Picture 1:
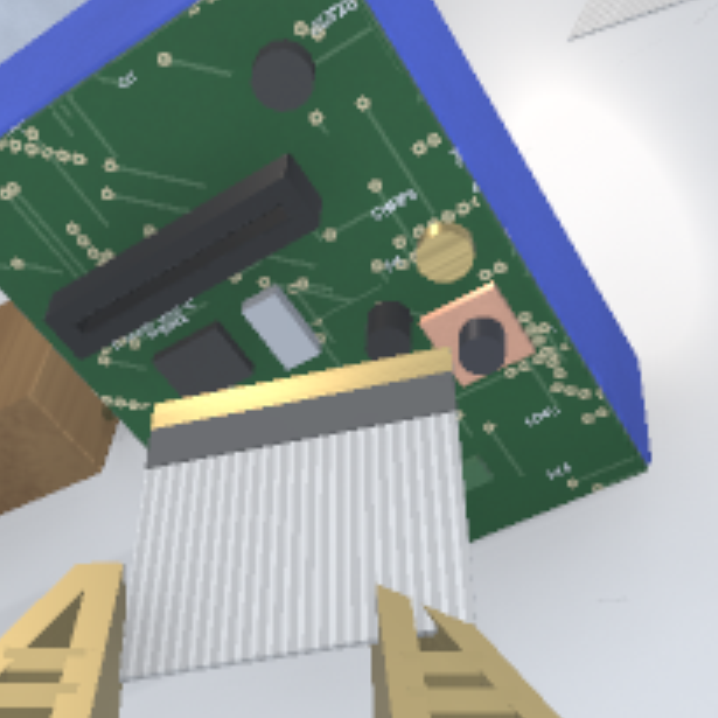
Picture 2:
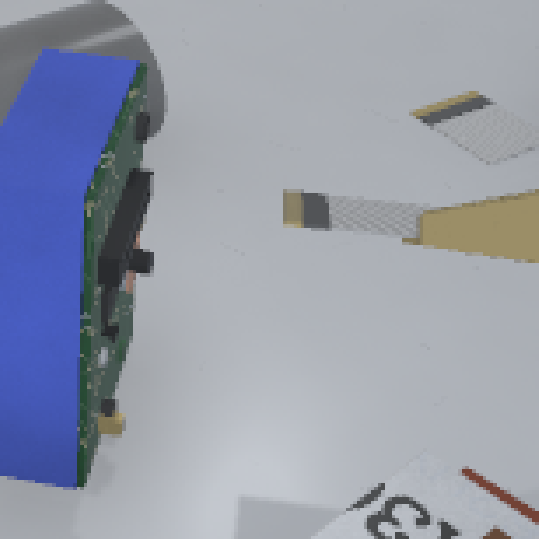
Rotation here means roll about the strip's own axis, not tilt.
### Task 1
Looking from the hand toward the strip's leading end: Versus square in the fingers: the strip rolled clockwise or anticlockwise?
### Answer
Anticlockwise
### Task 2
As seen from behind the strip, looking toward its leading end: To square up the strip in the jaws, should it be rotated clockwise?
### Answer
Yes
